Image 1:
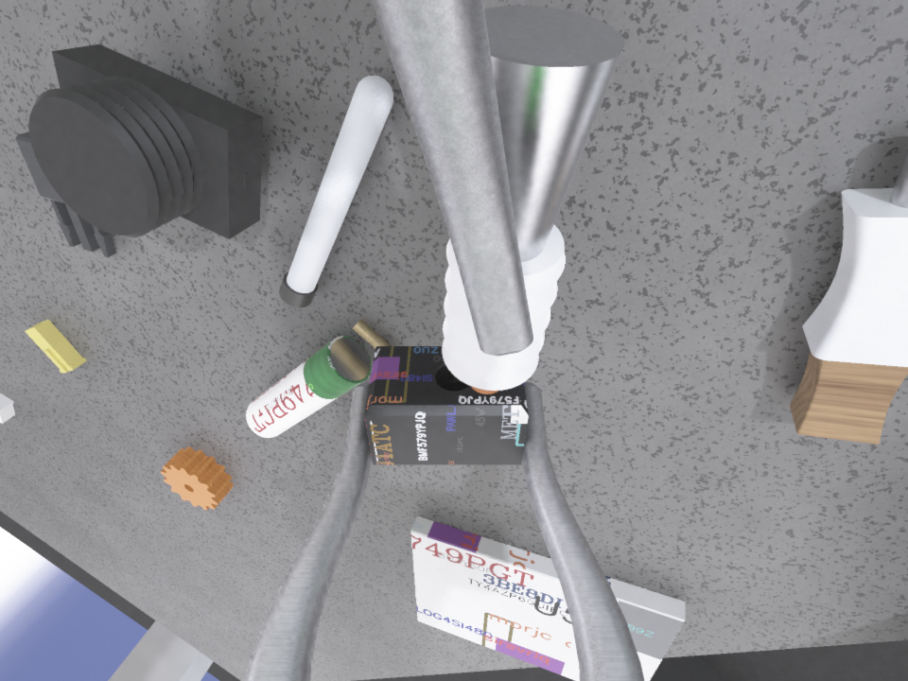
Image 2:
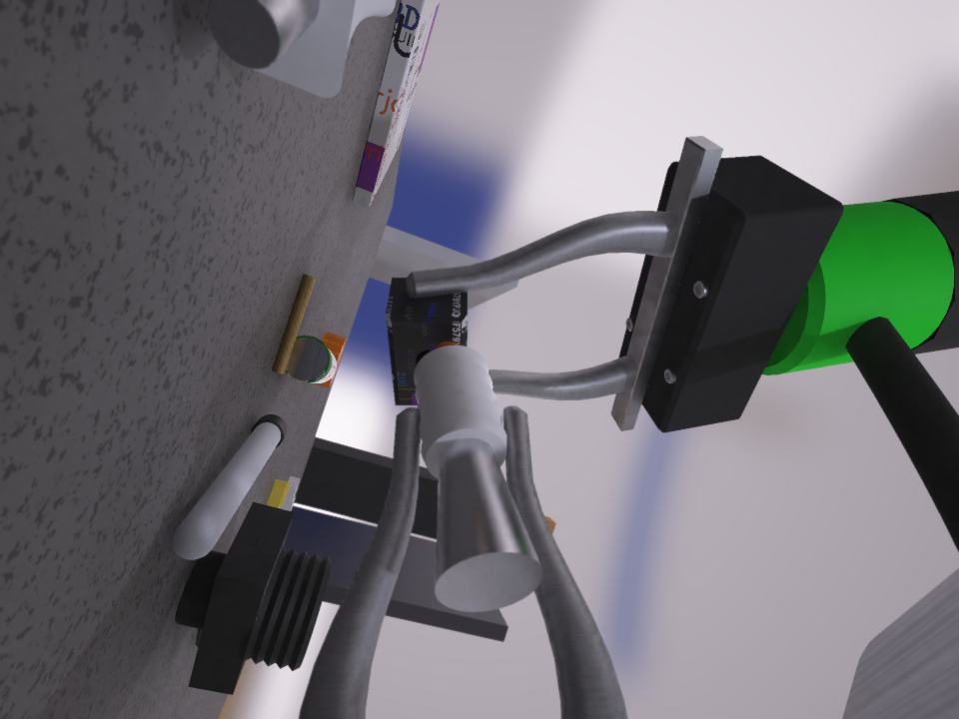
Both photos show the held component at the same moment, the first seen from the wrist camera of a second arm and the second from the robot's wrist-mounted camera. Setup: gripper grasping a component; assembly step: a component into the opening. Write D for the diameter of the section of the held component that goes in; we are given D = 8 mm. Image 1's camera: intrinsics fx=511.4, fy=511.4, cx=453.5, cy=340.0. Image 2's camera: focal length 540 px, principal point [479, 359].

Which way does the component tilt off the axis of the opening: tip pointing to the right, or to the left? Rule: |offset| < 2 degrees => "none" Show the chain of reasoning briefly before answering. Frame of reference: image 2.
Tip at [447, 352]
50 mm back along its center line: [475, 507]
If it were straight, that would be at [442, 516]
The difference has a component of 32.5 px to the right
At about 5.07 px/mm, that's 32.5 / 5.07 = 6.4 mm
Its back end leans asin(6.4 / 50) = 7° that way, so its tip points to the left
Final answer: left
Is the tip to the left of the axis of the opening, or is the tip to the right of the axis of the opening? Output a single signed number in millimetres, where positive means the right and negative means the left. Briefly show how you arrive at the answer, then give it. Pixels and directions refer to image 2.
Tip at [447, 352], opening at [430, 362]
Gap along the axis ≈ 3.9 mm
Pushed straight in, it lands at [447, 343]
Its miss has a component of 15.9 px to the right
Scale that way ≈ 3.62 px/mm
Offset = 15.9 / 3.62 = 4.4 mm
Final answer: 4.4
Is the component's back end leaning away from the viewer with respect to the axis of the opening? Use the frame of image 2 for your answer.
no
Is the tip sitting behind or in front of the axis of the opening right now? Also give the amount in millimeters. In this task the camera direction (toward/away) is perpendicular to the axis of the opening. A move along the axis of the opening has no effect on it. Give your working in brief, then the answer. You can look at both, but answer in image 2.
Image 2: tip at [447, 352], opening at [430, 362]
Image 1: tip at [485, 379], opening at [454, 376]
Let g be the gap along the axis, d the offset away from image 2's camera, and s the offset to the right in image 2
s ≈ 4.4 mm
In image 2 it looks -2.8 mm out along the axis: 0.66 g + 0.75 d - 0.02 s = -2.8
In image 1 it looks 6.7 mm across the axis (right is positive): -1.0 d - 0.06 s = 6.7
Solving: g = 3.8 mm, d = -7.0 mm
Final answer: in front, 7.0 mm
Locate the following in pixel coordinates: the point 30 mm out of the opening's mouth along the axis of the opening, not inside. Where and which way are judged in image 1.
[454, 261]
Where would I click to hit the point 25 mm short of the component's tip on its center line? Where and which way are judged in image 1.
[499, 293]
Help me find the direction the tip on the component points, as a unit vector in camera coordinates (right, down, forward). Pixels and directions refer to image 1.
[-0.05, 0.65, 0.76]
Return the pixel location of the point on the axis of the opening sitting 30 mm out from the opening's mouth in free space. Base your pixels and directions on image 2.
[425, 444]
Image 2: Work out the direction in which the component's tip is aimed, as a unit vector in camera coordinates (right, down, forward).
[-0.16, -0.62, 0.77]
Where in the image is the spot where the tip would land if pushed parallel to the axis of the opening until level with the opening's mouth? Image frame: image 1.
[485, 391]
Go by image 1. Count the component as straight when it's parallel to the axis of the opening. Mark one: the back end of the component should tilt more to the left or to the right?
left
